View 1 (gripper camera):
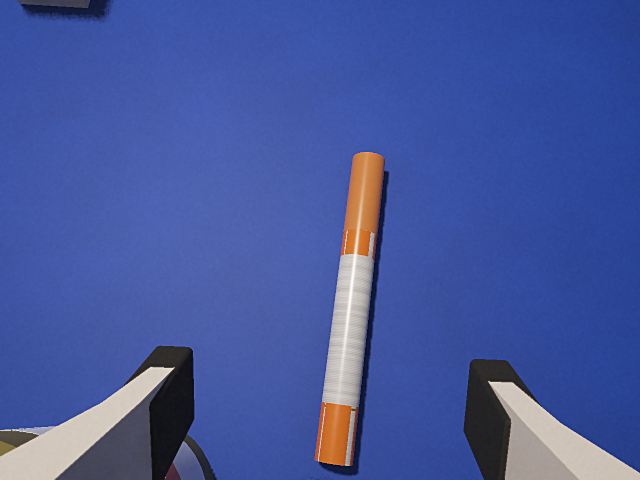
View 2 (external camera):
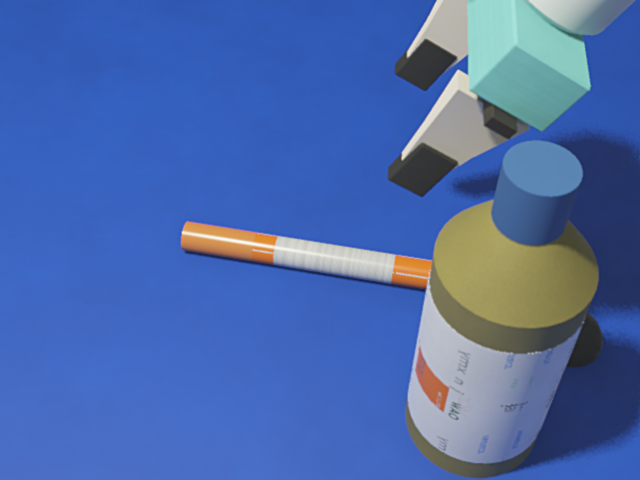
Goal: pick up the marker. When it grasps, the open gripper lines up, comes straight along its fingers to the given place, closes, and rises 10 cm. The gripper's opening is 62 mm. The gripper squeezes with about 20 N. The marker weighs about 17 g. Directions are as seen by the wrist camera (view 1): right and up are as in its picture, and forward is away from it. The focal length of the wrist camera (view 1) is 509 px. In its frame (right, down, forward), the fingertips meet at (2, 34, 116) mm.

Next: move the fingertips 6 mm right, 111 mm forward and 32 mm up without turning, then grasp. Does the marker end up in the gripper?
No
